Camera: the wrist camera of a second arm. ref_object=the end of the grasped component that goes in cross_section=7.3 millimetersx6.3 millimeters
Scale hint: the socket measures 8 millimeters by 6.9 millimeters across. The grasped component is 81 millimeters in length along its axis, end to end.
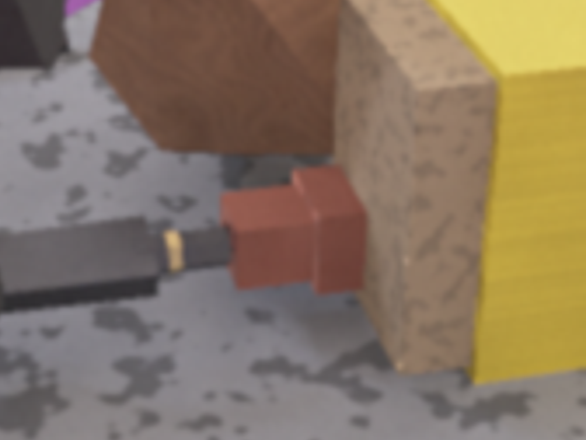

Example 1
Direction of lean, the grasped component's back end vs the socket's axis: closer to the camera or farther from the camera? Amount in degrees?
0 degrees
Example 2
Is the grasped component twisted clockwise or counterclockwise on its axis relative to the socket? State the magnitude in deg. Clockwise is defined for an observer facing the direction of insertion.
Unclear from this view: somewhere between 28 degrees clockwise and 11 degrees counterclockwise. I'd look again from closer, or from another side.
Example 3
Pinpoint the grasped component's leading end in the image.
(227, 245)
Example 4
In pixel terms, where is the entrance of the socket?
(228, 241)
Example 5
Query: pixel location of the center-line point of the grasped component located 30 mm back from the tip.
(55, 267)
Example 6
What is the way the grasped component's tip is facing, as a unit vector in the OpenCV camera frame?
[0.97, -0.10, 0.22]
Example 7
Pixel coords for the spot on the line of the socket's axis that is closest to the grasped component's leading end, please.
(217, 243)
